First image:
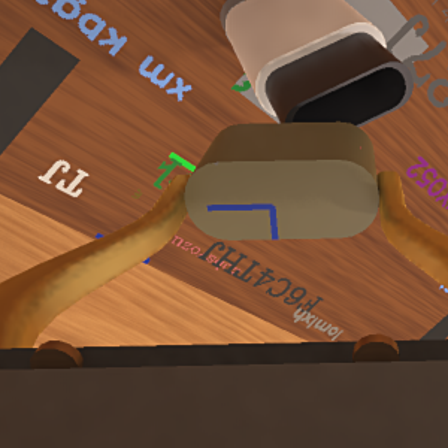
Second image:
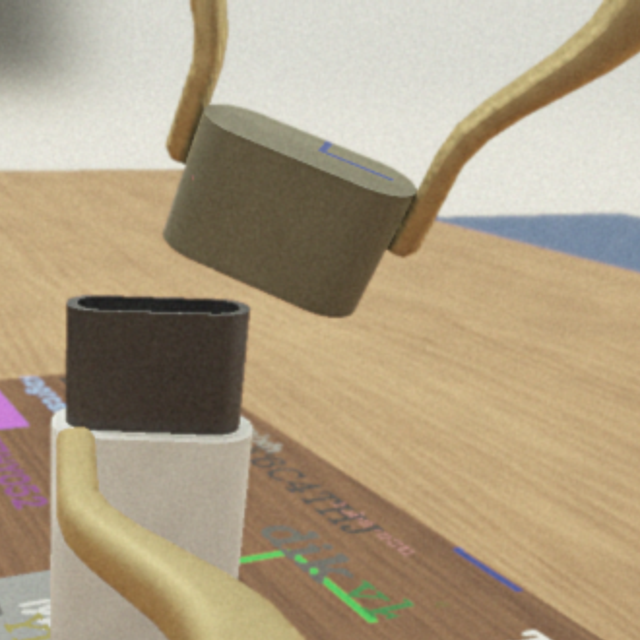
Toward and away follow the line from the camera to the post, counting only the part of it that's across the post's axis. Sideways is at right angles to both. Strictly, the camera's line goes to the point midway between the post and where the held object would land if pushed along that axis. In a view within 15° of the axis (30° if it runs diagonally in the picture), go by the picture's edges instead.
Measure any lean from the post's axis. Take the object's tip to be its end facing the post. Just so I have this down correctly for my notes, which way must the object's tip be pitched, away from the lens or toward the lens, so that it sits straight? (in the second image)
Toward
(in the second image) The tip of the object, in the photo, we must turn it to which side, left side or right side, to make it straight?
right
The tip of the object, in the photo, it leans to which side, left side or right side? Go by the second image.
left
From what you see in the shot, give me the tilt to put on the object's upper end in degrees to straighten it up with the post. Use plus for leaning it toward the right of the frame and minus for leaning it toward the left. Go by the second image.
-16°
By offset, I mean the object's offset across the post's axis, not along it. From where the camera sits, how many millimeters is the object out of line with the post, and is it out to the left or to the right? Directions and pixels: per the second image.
19.0 mm, to the right
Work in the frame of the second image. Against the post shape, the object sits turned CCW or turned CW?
CW
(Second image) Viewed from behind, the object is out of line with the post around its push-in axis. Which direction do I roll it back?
Counterclockwise
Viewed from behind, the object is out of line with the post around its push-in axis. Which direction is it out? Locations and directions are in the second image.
Clockwise
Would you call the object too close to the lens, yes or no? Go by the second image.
No
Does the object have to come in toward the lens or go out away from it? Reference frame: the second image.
in
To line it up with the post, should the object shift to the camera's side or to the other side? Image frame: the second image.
the camera's side
